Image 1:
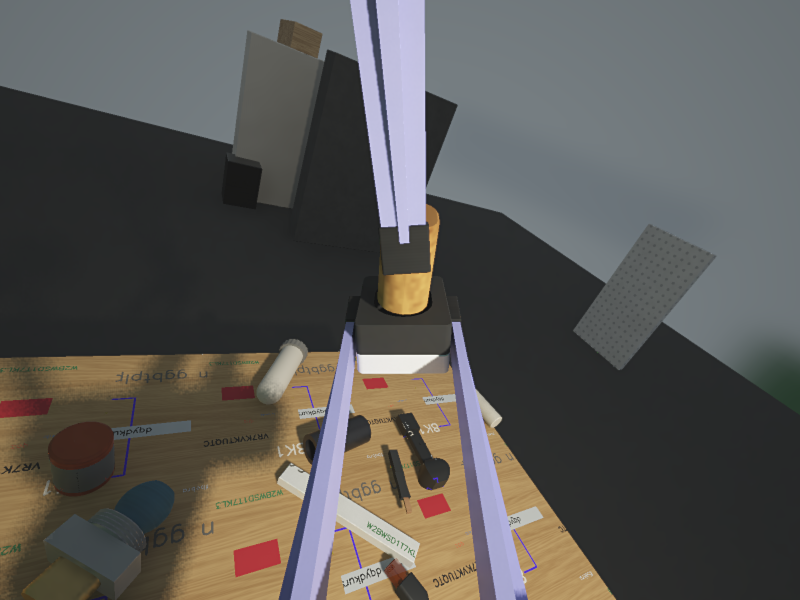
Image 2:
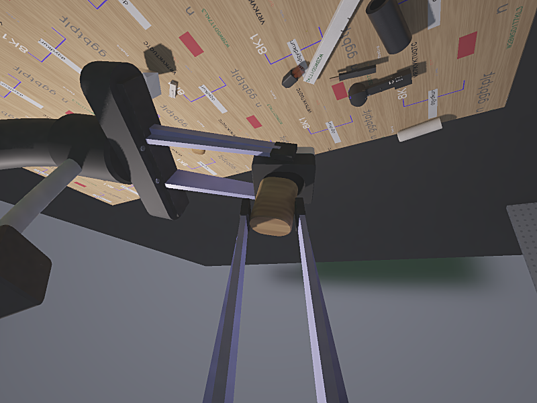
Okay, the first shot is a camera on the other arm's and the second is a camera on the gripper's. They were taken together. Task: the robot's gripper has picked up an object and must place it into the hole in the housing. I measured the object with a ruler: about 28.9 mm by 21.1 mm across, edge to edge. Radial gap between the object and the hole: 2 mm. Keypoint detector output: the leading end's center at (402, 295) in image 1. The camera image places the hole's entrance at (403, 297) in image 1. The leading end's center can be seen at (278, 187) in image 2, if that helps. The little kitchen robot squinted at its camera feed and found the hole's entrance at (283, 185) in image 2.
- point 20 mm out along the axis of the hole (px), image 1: (403, 254)
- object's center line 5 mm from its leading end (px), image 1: (403, 285)
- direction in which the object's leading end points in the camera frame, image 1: [-0.09, 0.82, 0.57]
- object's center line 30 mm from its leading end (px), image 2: (271, 218)
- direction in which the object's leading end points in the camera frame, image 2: [0.18, -0.75, 0.64]
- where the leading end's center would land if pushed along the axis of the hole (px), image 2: (279, 184)
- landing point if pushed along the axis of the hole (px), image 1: (402, 300)
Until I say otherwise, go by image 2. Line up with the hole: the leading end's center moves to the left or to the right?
right
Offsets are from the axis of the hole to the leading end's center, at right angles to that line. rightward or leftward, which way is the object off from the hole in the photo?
leftward
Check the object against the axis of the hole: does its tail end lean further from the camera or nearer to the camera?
further
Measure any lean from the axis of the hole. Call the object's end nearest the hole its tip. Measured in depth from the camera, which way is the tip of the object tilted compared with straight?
Toward the camera
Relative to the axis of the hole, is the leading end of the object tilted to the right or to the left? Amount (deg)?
right, 6 degrees
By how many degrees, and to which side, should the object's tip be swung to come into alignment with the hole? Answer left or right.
6 degrees, left
